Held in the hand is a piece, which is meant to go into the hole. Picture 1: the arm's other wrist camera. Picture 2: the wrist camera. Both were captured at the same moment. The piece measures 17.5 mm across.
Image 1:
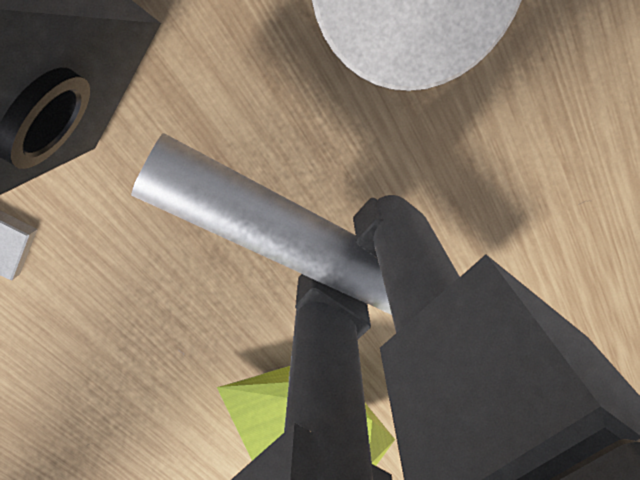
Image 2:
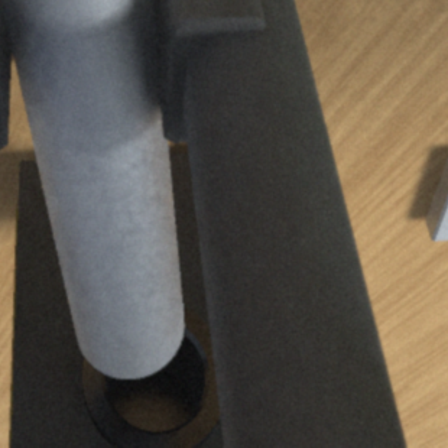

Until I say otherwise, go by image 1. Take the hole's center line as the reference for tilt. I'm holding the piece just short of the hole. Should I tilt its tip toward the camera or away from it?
Away from the camera.
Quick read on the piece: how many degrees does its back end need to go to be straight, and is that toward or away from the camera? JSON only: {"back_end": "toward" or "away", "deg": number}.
{"back_end": "toward", "deg": 4}
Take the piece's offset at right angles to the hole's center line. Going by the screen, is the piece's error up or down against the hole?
The error is up on the screen.
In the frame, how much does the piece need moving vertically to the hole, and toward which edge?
4.4 mm, toward the bottom edge
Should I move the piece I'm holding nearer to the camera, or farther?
I should move it farther.
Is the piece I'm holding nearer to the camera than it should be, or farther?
It's nearer than it should be.
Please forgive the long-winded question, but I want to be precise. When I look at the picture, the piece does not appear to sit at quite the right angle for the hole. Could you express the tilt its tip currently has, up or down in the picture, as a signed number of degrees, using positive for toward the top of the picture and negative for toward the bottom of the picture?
-8°
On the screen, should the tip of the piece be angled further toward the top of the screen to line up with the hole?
Yes
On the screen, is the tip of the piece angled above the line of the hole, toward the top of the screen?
No
